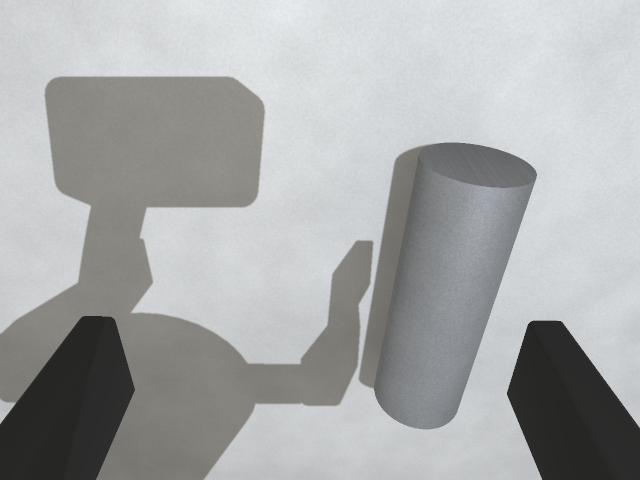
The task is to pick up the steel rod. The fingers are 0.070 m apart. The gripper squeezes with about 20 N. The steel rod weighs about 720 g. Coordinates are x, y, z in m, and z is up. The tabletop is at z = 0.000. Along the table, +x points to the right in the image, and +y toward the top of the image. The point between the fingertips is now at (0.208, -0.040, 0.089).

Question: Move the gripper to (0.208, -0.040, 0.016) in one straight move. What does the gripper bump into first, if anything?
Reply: The steel rod
